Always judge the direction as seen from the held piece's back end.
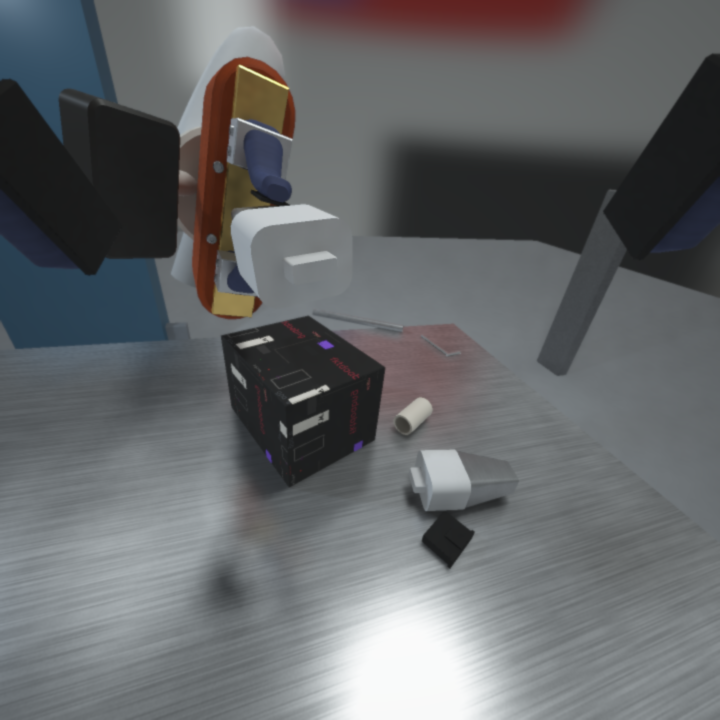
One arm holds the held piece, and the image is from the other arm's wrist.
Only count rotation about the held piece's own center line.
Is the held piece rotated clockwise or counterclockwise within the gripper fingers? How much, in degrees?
18° clockwise

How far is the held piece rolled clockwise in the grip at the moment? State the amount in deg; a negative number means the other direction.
18
